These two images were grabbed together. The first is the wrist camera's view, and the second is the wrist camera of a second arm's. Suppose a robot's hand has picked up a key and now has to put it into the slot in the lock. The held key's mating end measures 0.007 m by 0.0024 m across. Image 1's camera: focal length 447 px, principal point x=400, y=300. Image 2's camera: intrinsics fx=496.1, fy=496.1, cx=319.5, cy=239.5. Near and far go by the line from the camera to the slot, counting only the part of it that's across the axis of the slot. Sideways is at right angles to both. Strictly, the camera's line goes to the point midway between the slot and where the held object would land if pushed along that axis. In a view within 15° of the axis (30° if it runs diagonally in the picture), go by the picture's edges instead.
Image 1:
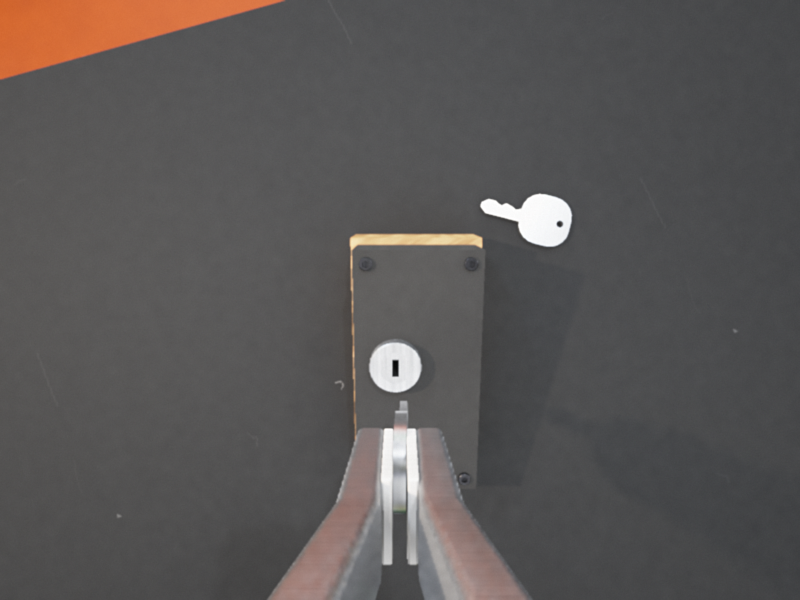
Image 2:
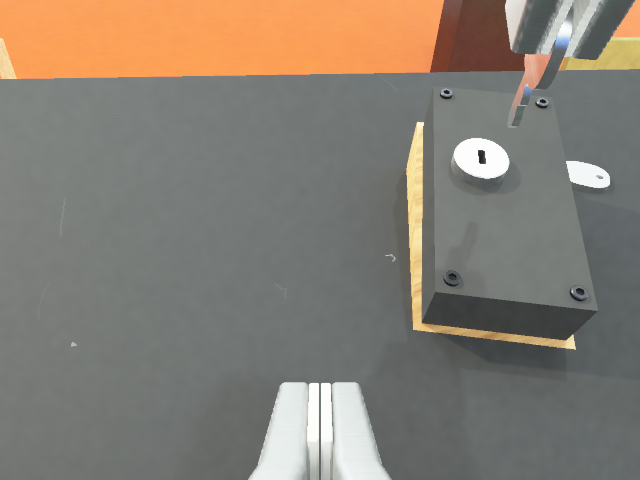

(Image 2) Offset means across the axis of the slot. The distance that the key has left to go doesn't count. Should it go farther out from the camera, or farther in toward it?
Farther out from the camera, 5 mm.

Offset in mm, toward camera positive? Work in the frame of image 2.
5 mm

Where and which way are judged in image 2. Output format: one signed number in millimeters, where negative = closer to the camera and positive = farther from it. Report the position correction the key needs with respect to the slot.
5

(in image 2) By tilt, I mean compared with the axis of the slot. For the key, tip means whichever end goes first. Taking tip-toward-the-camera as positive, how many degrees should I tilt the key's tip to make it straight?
2 degrees

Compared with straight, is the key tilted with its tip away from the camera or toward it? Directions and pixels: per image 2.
It's tilted with its tip away from the camera.

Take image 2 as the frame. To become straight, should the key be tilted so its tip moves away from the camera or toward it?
It should be tilted so its tip moves toward the camera.

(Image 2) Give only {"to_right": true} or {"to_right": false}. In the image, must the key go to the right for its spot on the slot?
{"to_right": false}

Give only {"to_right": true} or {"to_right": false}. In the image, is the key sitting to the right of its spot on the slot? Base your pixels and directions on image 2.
{"to_right": true}
